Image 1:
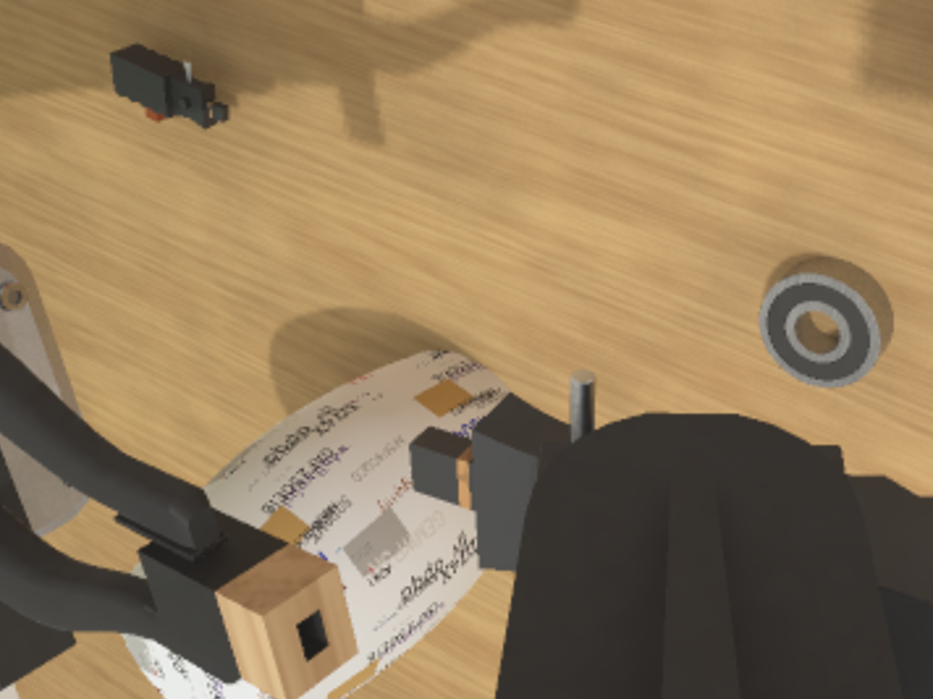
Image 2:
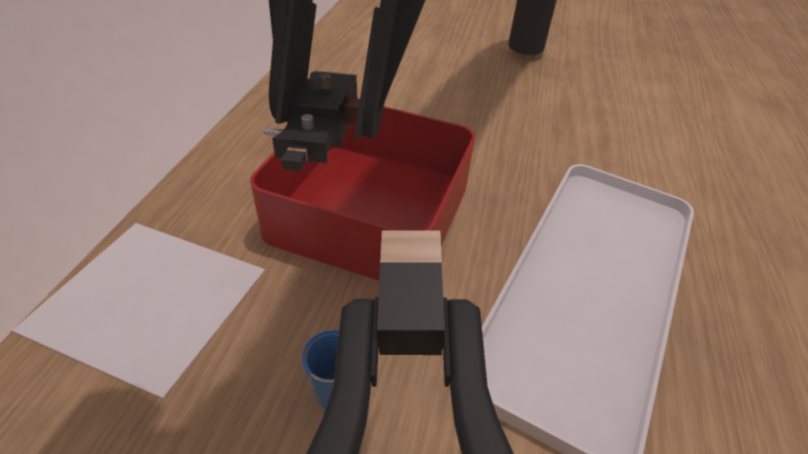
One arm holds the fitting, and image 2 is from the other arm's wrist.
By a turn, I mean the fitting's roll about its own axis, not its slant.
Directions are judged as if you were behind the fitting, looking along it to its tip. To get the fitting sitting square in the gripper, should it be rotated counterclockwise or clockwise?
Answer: counterclockwise
